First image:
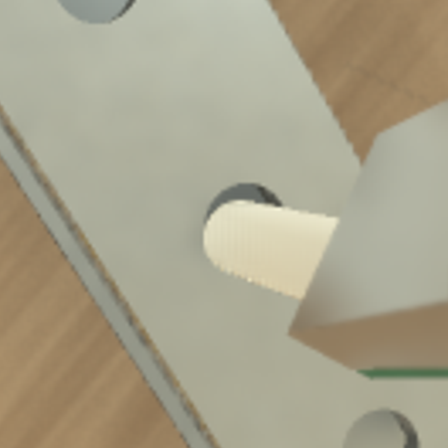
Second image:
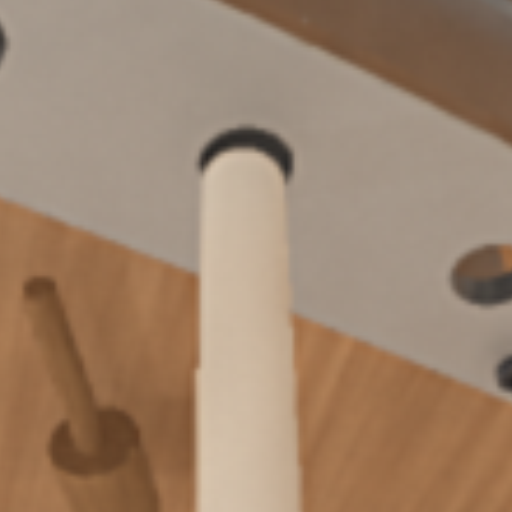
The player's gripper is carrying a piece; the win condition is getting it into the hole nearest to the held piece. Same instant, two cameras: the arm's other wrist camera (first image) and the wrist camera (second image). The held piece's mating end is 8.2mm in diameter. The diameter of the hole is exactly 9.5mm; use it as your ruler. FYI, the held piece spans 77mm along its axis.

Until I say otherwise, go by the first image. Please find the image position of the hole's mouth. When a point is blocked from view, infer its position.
x=245, y=225
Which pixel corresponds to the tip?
x=237, y=237
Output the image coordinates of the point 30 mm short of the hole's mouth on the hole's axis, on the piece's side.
x=331, y=254
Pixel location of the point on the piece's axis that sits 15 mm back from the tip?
x=275, y=247
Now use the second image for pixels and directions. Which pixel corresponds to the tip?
x=242, y=178
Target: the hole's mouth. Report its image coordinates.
x=246, y=164
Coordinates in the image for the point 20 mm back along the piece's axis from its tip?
x=245, y=316
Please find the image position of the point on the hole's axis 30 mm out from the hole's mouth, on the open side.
x=255, y=389
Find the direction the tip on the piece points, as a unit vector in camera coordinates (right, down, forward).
[0.00, -0.75, 0.66]
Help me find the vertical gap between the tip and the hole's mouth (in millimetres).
0.2
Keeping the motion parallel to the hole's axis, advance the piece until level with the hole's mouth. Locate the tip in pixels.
x=242, y=176
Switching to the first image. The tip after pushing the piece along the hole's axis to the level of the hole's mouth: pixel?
x=236, y=237
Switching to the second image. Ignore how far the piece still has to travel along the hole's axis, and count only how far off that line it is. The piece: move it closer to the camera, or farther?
Closer
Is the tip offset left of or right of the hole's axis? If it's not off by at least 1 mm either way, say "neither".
neither
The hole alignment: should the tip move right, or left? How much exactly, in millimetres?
0.4 mm right
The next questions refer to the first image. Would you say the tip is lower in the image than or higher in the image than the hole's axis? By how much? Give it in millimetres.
1.5 mm lower
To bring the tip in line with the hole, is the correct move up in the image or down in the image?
up
